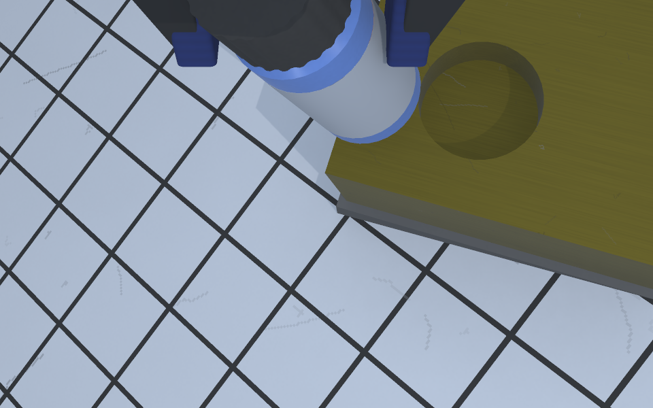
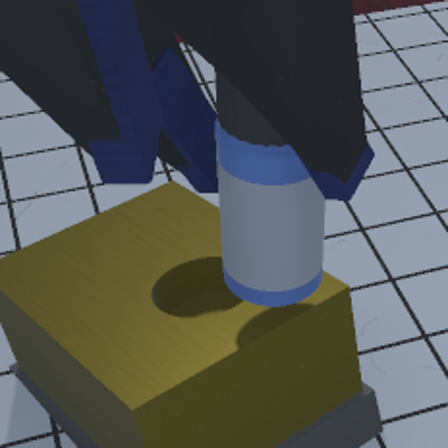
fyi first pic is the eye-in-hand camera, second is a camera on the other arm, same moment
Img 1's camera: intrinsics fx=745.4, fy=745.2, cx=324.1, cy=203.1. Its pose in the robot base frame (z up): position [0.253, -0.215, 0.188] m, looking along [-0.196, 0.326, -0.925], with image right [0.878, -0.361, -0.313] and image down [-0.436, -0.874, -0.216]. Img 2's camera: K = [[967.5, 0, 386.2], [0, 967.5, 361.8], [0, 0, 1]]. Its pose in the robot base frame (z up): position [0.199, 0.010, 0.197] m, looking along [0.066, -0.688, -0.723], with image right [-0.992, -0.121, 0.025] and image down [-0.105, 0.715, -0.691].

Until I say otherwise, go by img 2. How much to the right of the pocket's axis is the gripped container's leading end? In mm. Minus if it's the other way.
16
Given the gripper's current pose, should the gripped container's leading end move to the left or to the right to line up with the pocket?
left
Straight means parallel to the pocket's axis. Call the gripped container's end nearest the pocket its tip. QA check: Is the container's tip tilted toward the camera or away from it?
The tip is tilted 7.9° away from the camera.
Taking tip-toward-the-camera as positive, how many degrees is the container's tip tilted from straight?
-7.9 degrees
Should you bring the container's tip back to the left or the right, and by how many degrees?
The right, 7.2°
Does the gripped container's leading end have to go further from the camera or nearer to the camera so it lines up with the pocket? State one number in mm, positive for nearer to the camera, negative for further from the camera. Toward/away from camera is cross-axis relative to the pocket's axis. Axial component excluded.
-15
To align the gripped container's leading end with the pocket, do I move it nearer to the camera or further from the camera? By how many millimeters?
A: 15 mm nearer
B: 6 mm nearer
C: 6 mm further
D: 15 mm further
D
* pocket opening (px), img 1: [480, 99]
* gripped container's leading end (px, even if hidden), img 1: [369, 93]
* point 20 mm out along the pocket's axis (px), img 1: [483, 65]
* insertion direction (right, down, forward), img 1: [0.17, 0.18, 0.97]
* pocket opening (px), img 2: [204, 285]
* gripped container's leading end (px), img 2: [273, 280]
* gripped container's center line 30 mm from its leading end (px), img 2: [272, 168]
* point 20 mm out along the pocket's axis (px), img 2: [186, 213]
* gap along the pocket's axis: 8 mm
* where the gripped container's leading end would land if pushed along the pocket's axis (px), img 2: [278, 308]
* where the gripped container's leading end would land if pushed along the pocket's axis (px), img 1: [373, 105]
